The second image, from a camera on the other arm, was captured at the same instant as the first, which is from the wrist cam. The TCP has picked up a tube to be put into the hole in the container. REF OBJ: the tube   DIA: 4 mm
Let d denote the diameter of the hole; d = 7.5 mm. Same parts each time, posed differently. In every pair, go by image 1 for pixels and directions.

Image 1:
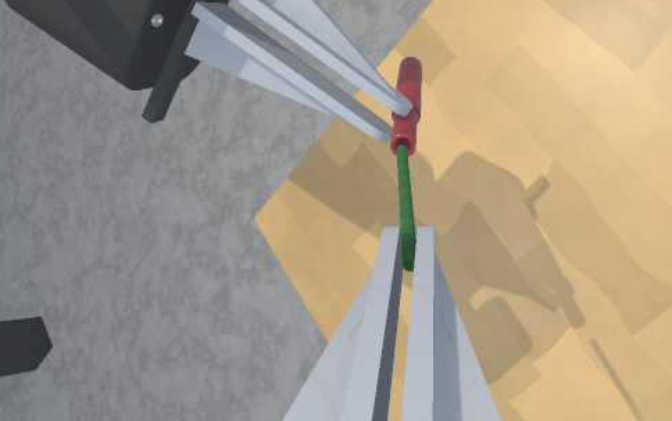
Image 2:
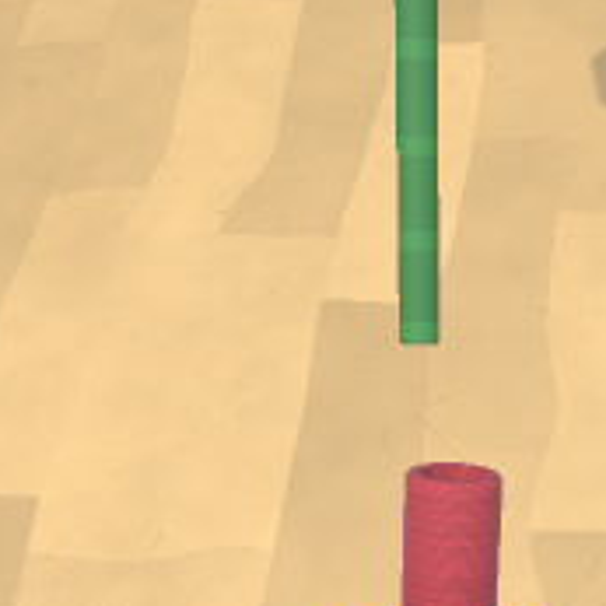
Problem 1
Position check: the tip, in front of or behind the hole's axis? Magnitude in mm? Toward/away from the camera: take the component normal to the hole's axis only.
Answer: In front, 4.6 mm
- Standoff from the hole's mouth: 13.7 mm

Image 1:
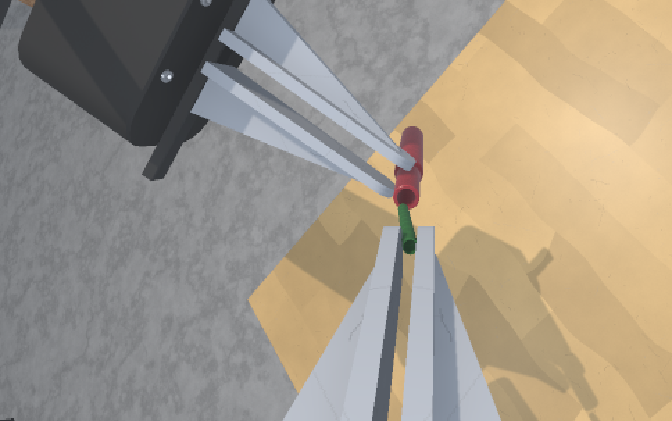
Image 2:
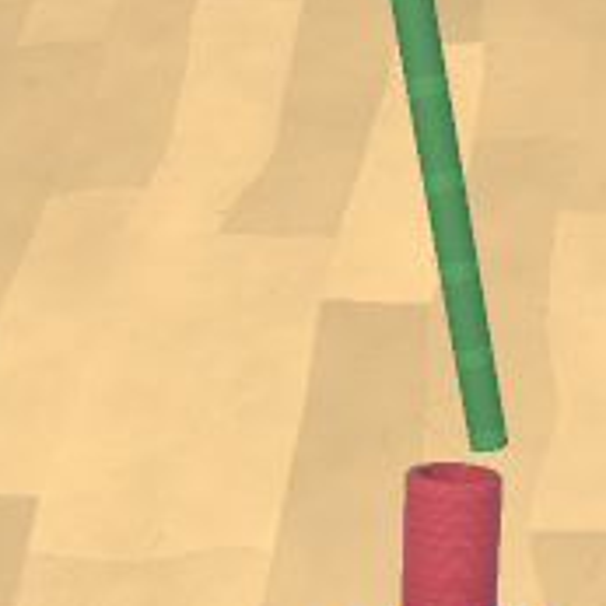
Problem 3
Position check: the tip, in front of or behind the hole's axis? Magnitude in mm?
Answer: Behind, 3.6 mm
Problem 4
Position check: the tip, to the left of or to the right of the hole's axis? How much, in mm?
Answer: Left, 0.8 mm
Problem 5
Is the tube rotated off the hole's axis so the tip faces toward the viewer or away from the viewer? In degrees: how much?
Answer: Away, 12.4°
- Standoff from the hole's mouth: 2.8 mm

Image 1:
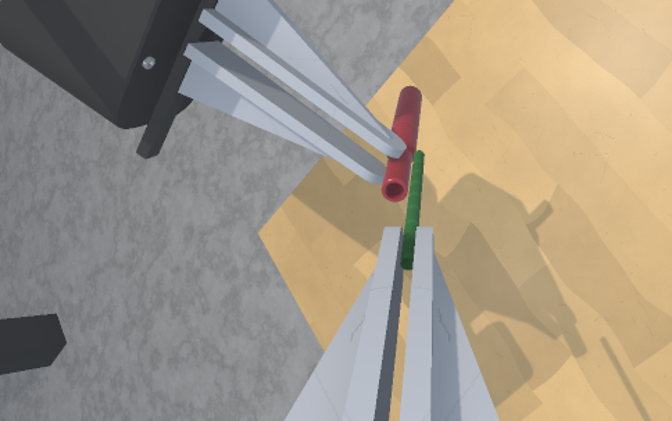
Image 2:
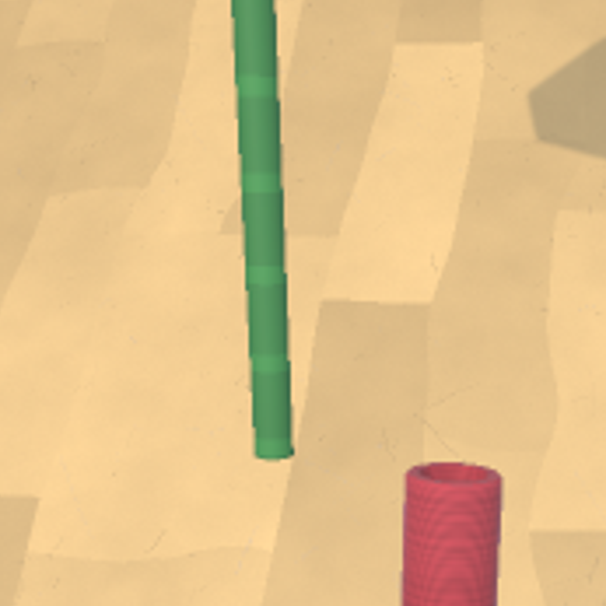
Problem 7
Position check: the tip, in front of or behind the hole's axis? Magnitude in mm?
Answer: In front, 17.3 mm
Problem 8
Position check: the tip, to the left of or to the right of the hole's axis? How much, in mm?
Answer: Right, 7.5 mm
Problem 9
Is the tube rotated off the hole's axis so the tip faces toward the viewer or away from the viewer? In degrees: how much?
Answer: Away, 2.2°
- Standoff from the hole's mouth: 1.1 mm

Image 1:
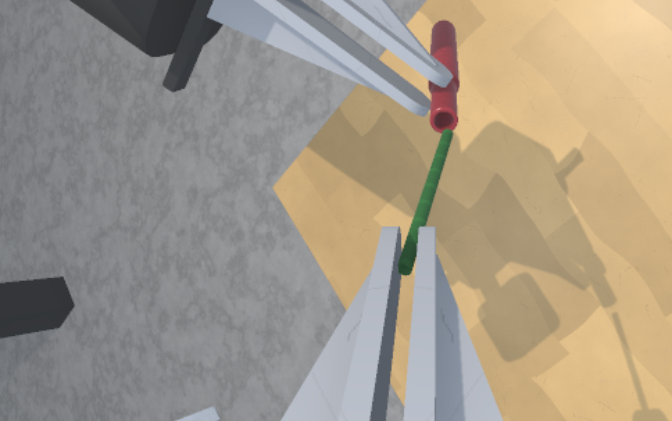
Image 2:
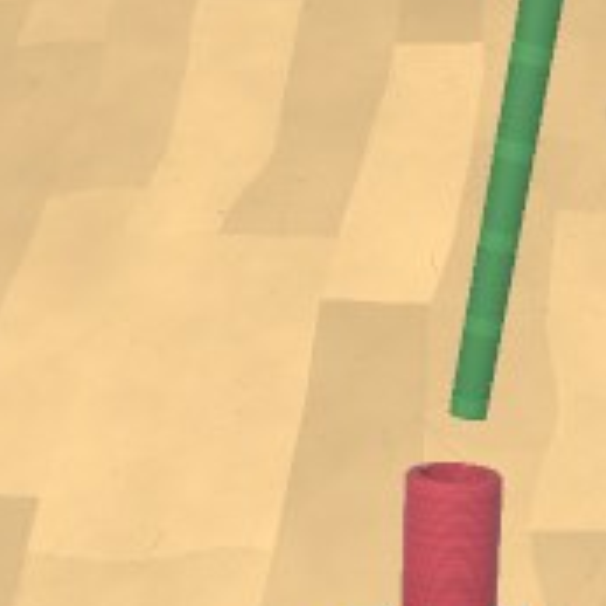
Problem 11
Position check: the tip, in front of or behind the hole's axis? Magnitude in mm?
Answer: Behind, 2.3 mm
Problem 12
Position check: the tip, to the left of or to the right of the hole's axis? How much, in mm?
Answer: Right, 1.4 mm
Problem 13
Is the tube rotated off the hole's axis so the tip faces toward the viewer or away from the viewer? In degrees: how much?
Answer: Toward, 2.7°
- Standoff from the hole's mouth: 5.8 mm
